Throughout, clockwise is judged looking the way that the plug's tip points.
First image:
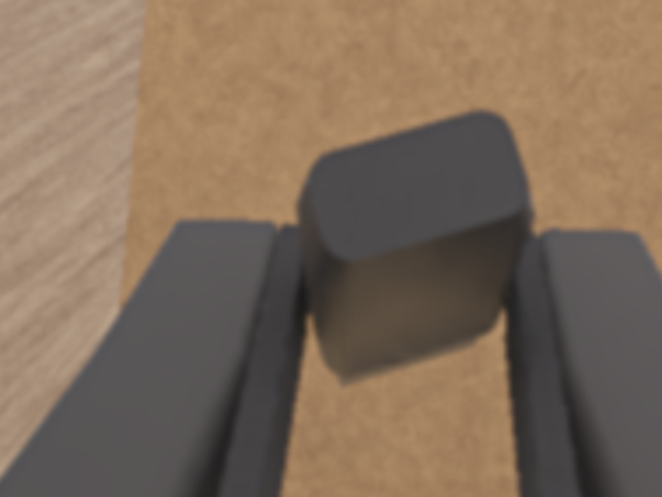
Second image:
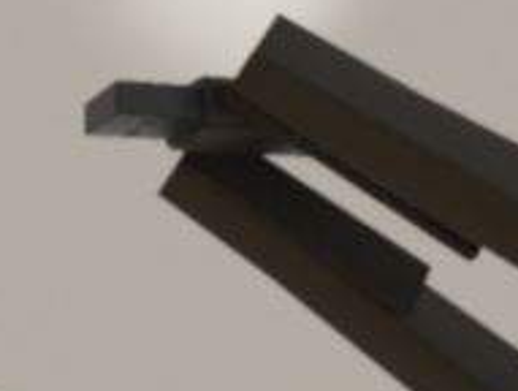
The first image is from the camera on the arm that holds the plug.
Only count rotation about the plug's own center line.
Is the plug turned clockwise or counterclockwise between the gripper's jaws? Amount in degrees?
19 degrees counterclockwise
